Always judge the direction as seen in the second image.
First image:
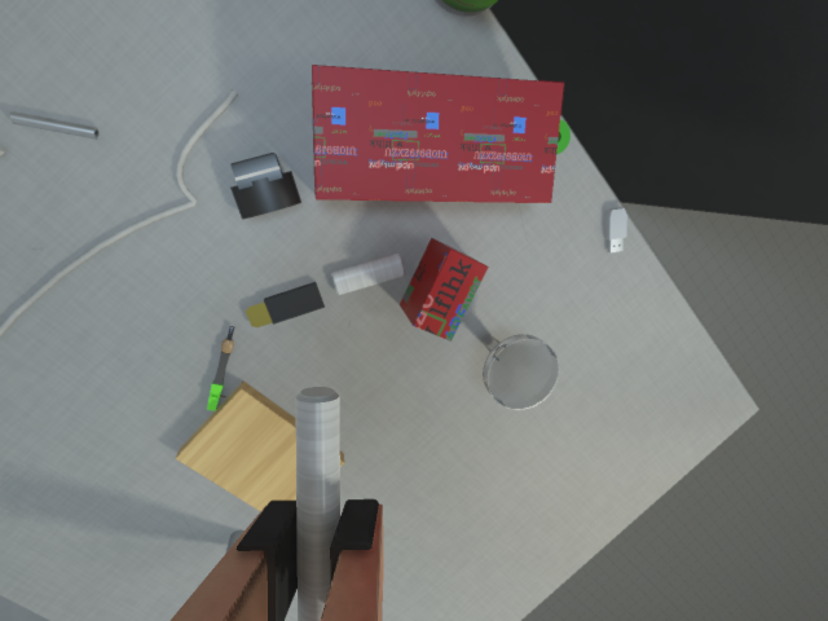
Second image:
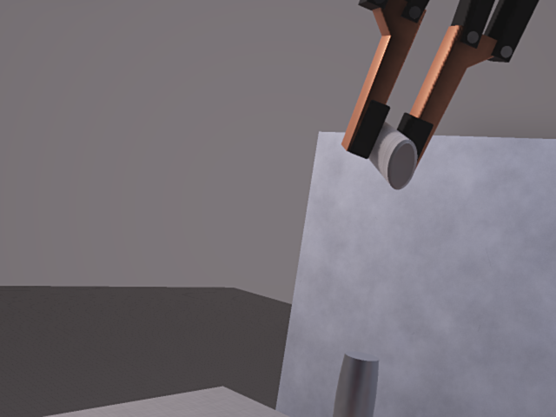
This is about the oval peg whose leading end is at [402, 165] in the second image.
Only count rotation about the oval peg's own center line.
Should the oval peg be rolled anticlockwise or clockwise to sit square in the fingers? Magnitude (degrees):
11.8° clockwise
